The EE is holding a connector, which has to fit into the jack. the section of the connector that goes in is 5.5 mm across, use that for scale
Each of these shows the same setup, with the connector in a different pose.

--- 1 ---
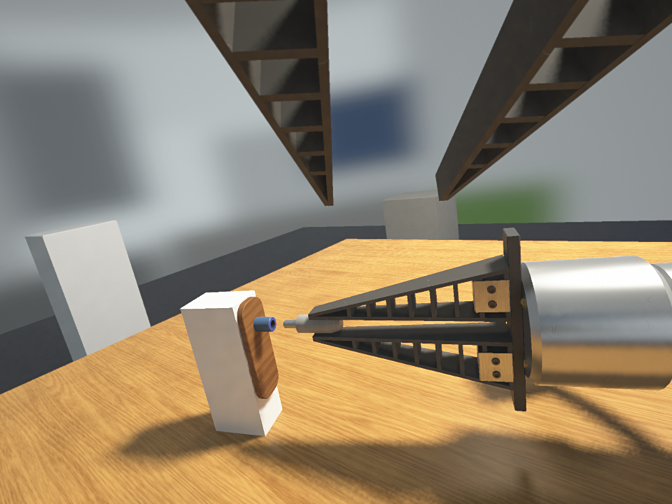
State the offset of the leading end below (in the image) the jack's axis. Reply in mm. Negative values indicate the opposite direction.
0

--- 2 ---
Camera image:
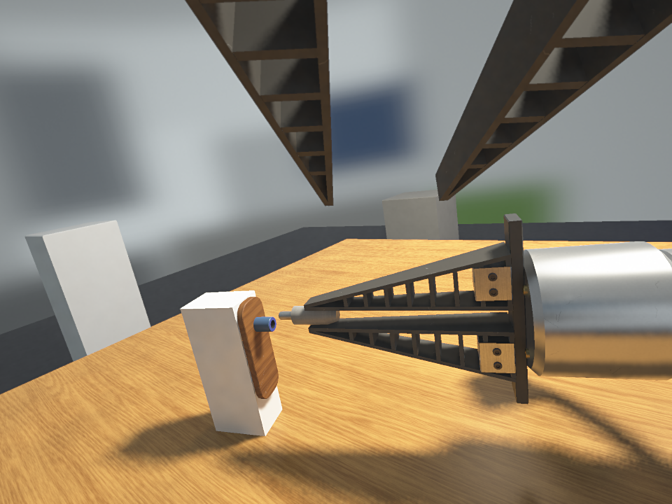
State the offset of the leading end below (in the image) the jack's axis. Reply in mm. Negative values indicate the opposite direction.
-6

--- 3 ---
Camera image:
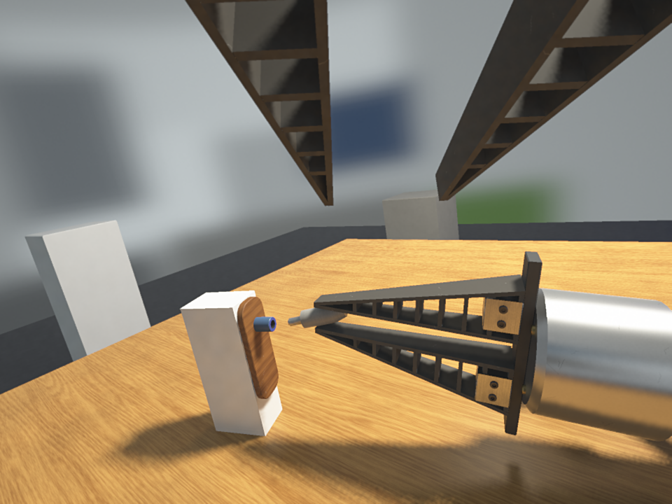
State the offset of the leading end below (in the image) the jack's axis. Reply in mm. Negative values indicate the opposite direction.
-1

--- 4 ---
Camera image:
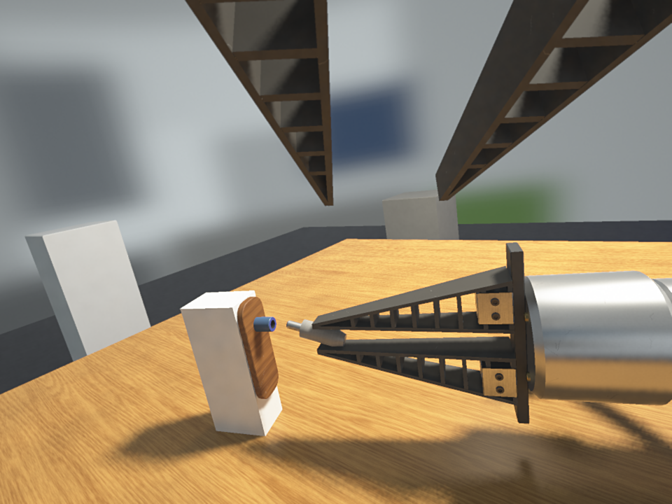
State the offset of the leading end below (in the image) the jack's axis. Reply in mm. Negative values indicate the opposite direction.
0

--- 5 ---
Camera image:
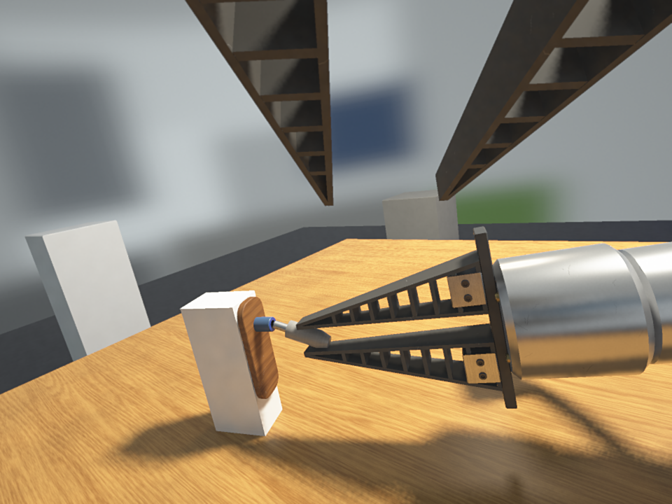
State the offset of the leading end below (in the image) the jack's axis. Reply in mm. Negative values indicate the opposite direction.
0

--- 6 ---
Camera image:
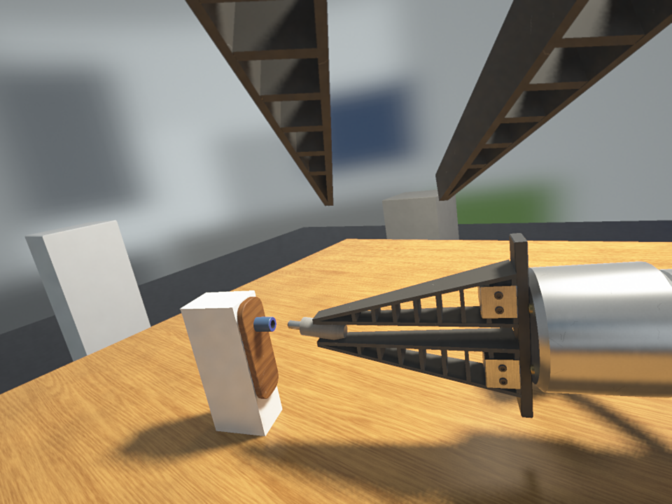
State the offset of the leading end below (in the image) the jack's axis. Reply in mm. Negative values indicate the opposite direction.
0

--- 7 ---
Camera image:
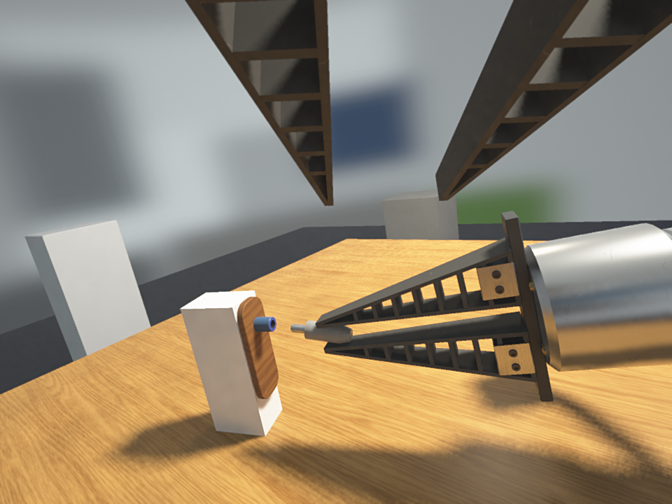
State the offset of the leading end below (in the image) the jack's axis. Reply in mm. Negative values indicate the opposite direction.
2

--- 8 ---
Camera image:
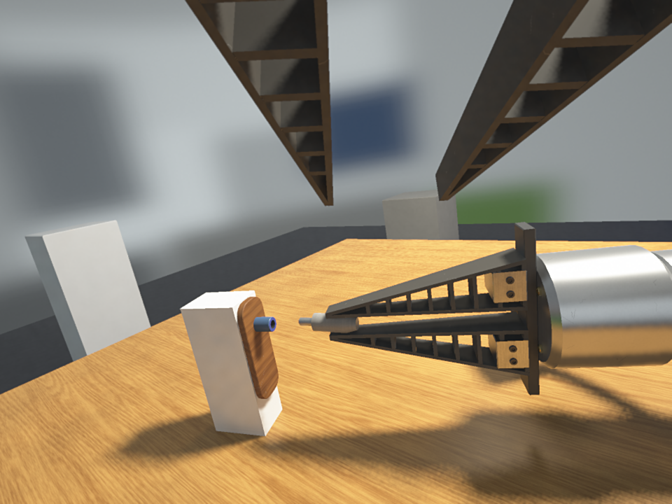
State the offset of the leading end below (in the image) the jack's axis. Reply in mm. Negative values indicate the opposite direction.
-2
